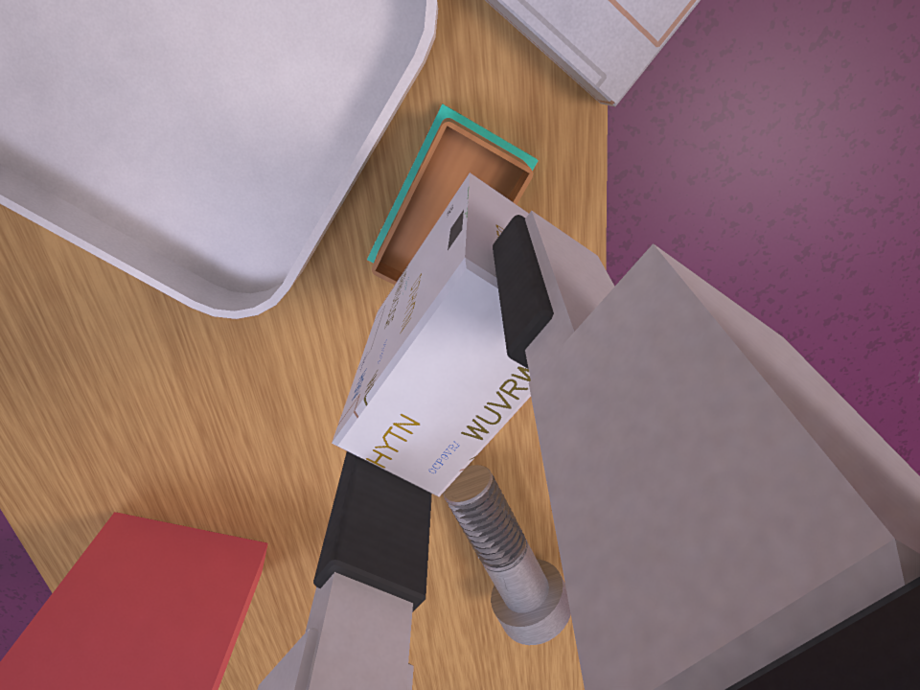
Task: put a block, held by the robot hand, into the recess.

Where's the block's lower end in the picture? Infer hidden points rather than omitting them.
(459, 269)
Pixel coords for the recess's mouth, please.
(449, 223)
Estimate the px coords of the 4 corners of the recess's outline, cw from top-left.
(447, 125), (529, 173), (451, 308), (375, 270)
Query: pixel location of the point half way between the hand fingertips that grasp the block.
(459, 361)
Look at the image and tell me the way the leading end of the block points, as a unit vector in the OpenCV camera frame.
[0.03, -0.50, 0.86]
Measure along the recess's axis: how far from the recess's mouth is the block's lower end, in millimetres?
Can't tell exactly from nearly end-on: roughly 9 to 26 mm. A look from the side would settle it.
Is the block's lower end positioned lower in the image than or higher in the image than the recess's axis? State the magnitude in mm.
Lower, 5.6 mm
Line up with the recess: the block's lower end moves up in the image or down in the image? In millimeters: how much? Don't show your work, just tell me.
Up, 5.6 mm
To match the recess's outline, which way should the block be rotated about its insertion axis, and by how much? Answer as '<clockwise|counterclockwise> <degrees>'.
counterclockwise 5
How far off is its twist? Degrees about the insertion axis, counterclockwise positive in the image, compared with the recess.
-5
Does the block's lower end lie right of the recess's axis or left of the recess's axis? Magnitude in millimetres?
Right, 2.4 mm
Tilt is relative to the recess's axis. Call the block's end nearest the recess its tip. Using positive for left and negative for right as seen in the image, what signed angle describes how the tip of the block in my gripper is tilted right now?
-3°
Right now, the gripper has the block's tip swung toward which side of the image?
Right
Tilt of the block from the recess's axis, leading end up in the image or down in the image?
Up
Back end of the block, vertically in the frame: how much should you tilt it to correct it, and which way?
4°, up
